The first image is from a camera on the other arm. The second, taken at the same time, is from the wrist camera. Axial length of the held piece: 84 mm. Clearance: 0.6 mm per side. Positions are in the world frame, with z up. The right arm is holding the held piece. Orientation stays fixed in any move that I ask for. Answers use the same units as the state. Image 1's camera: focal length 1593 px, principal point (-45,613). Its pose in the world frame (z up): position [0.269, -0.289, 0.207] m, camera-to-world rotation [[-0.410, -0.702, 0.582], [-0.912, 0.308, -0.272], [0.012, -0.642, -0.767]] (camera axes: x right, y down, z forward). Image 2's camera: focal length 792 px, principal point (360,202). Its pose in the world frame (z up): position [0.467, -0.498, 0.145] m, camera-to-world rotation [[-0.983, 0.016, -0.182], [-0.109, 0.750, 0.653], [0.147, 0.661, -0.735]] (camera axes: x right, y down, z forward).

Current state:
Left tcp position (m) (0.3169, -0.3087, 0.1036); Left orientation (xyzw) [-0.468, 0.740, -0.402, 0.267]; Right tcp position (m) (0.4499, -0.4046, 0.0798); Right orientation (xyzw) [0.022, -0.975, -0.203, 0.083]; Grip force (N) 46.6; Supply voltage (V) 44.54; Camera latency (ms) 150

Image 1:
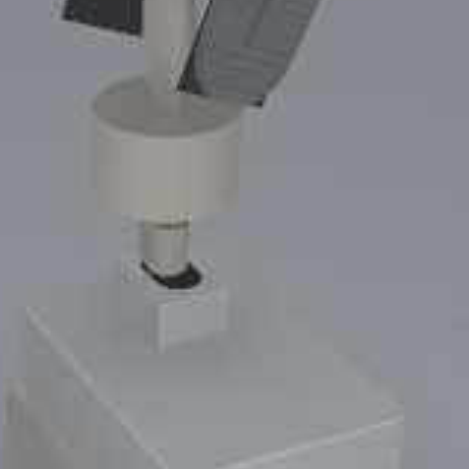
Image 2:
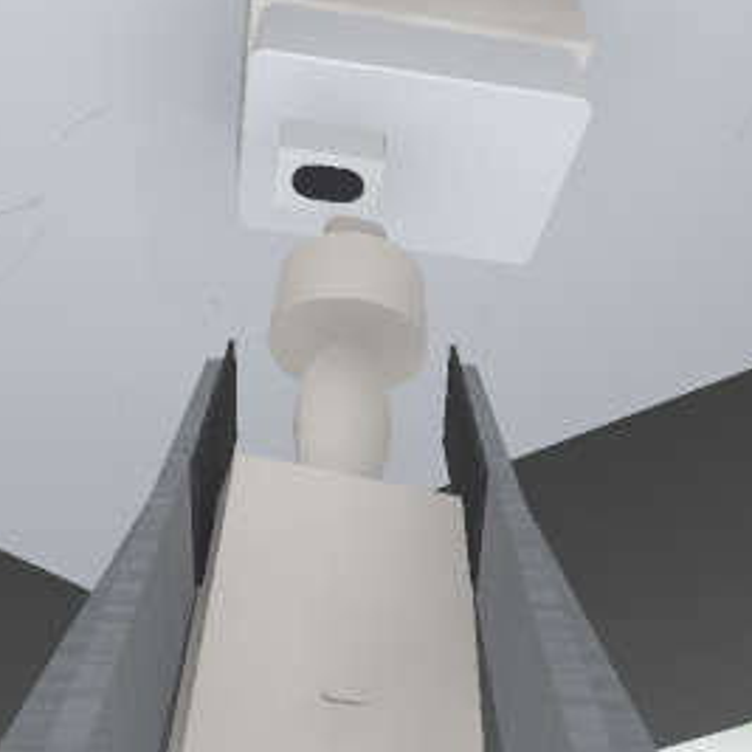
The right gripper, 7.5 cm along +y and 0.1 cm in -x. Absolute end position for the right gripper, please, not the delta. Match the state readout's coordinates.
(0.4489, -0.3296, 0.0798)
